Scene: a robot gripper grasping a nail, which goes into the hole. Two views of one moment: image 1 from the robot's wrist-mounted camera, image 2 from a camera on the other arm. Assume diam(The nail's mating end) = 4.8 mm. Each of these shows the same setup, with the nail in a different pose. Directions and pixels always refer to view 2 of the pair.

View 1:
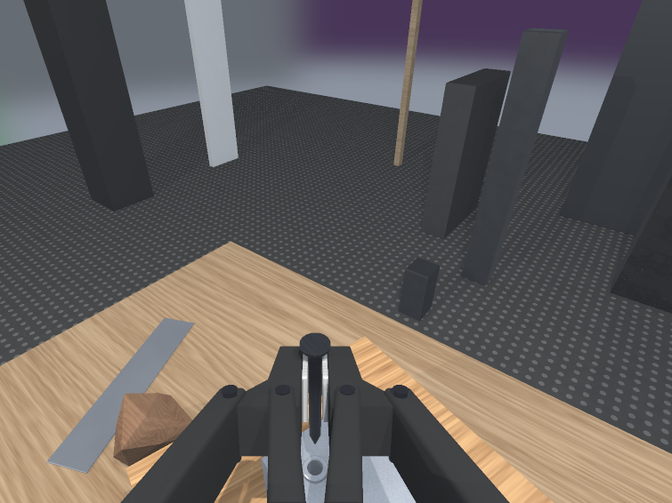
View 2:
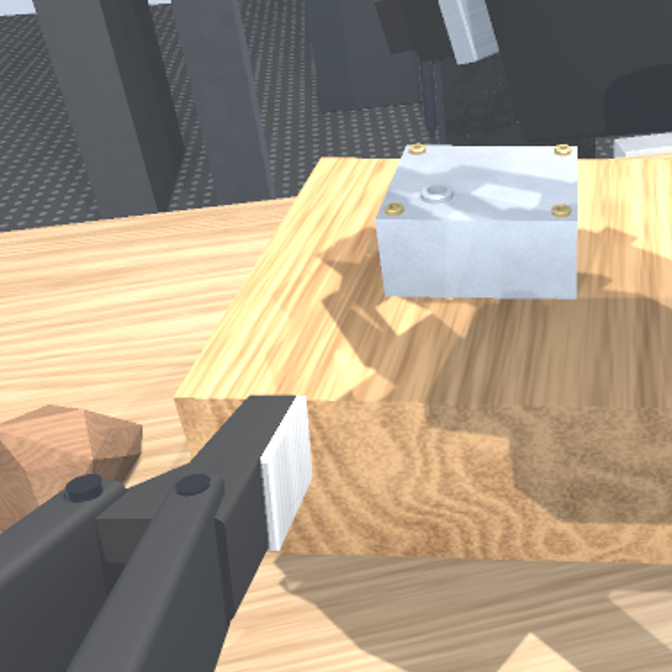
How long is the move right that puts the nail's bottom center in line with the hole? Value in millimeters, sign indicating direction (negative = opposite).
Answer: 0.0
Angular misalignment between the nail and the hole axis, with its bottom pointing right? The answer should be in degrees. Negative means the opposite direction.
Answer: 0
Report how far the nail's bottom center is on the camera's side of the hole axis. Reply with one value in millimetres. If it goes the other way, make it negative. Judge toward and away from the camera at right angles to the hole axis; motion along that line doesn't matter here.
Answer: 0.0
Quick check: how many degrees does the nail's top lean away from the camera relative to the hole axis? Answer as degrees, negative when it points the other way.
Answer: 0
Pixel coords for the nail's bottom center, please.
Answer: [432, 141]
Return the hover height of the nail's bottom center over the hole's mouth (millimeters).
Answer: 18.6 mm

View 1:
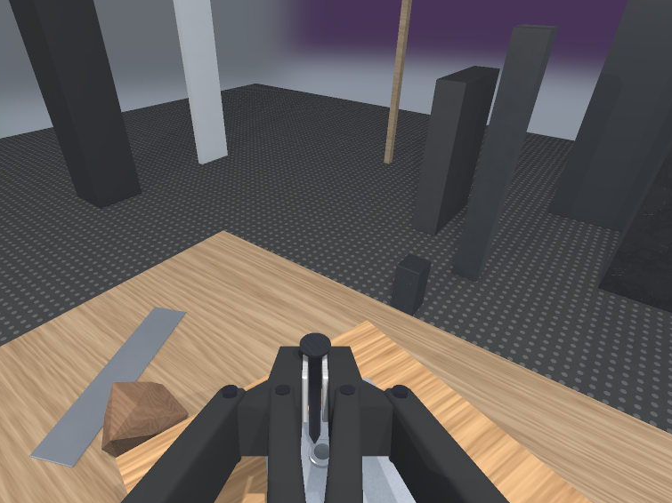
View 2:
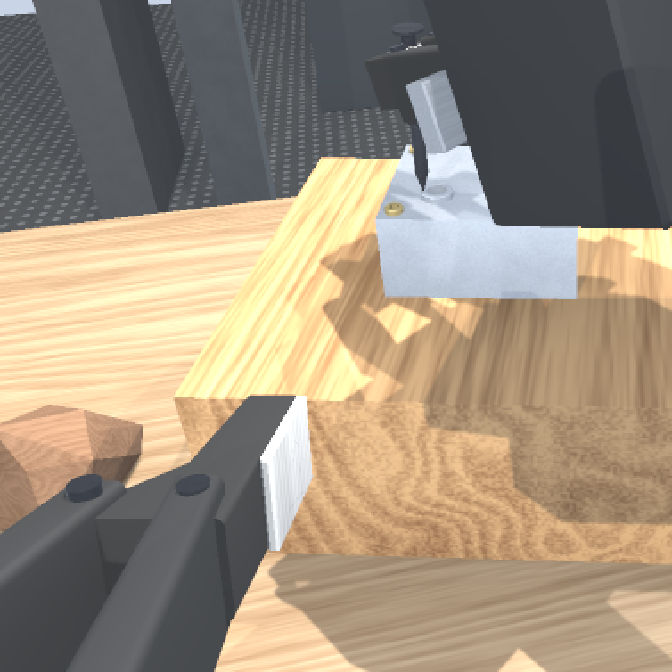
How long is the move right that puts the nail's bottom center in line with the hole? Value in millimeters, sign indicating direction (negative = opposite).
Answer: +4.7
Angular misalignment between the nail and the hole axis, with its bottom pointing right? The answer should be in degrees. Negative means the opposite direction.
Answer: 0
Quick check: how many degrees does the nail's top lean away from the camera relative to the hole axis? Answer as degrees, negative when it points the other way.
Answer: 0
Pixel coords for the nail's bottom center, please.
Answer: [423, 190]
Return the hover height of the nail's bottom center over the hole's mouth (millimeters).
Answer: 0.2 mm

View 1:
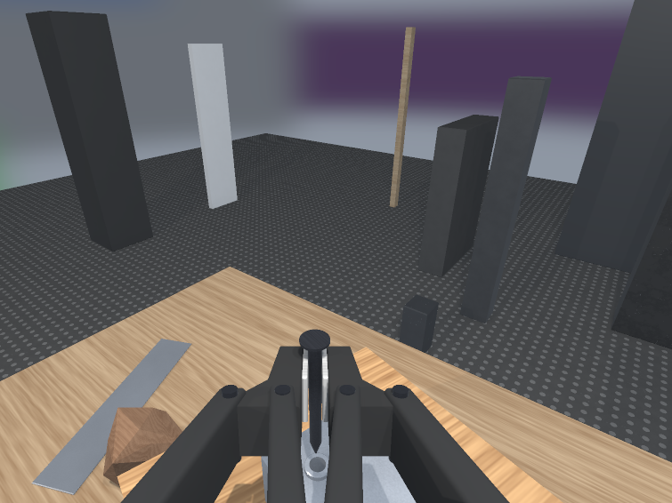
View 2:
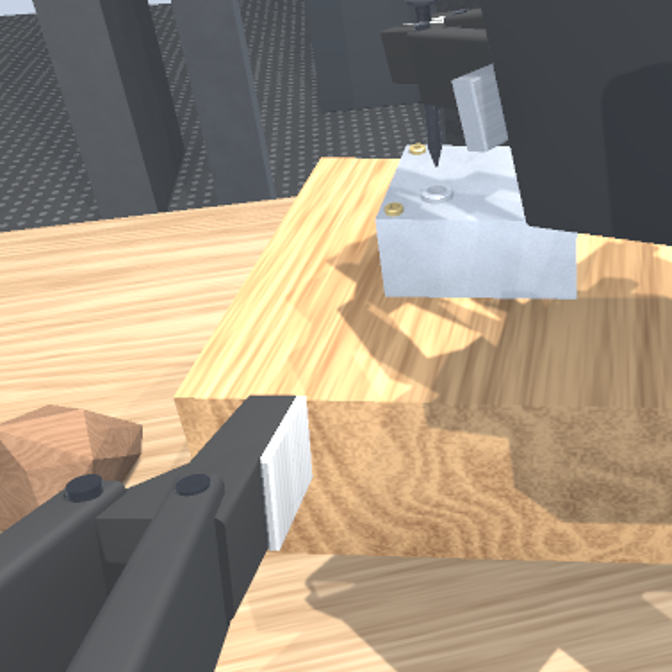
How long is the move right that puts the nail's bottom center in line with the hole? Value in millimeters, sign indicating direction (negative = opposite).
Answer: -0.6
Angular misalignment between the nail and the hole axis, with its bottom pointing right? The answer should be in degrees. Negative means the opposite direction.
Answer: 0
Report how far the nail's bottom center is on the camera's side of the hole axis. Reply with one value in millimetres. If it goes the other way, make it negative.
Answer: +1.7
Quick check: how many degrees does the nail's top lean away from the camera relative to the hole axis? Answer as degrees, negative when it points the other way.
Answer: 0
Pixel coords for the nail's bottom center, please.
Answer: [436, 167]
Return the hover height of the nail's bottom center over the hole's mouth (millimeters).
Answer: 9.7 mm

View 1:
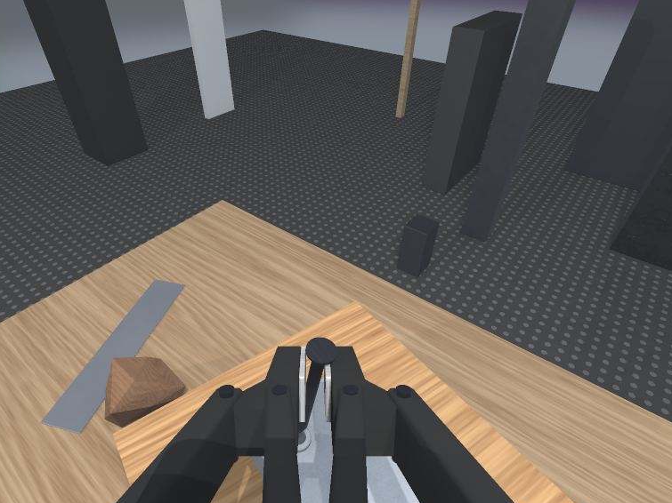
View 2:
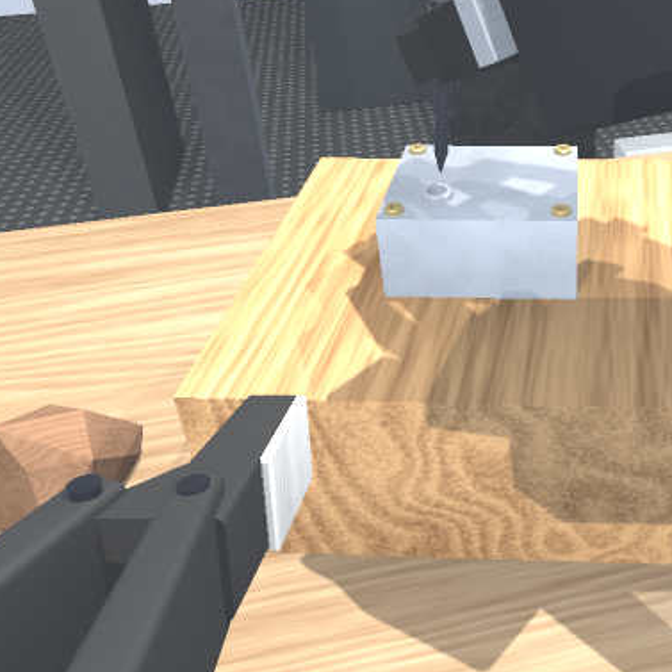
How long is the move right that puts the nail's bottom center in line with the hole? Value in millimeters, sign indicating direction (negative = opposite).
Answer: -1.7
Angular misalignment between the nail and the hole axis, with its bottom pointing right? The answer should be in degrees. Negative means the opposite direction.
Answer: -6
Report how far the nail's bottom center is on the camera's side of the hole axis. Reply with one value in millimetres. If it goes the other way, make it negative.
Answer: +0.4
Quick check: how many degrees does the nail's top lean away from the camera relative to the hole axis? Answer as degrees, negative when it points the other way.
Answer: +6
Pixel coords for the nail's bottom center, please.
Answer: [440, 172]
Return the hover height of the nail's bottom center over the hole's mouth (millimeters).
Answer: 7.1 mm

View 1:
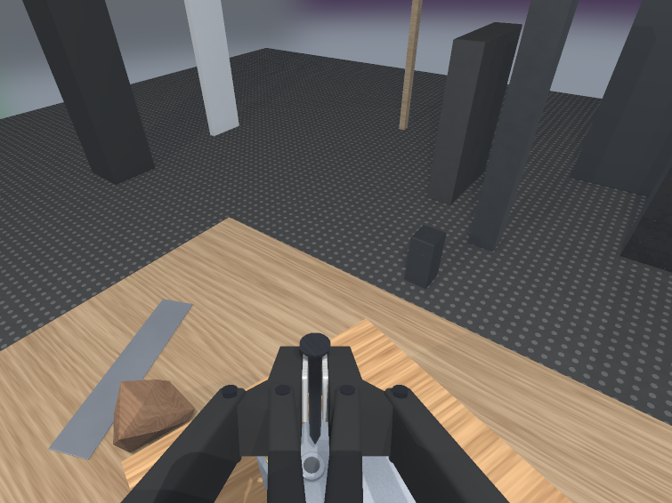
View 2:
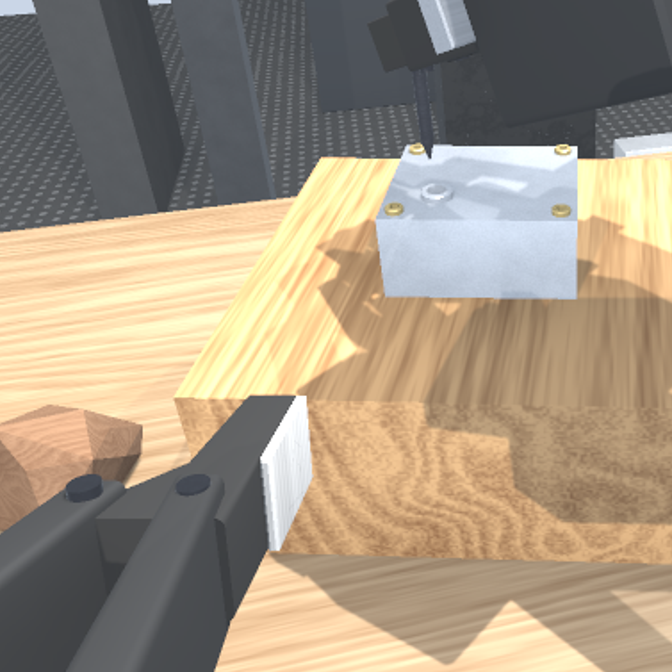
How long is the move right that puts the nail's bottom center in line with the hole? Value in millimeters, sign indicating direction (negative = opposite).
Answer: +1.5
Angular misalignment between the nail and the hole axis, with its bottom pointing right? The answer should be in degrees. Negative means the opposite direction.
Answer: +2
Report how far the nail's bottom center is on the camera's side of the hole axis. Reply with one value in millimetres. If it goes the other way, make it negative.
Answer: -4.1
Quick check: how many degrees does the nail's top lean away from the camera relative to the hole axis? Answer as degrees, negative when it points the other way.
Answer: +4
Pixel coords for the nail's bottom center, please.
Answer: [429, 158]
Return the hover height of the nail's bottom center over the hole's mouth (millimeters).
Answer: 10.4 mm
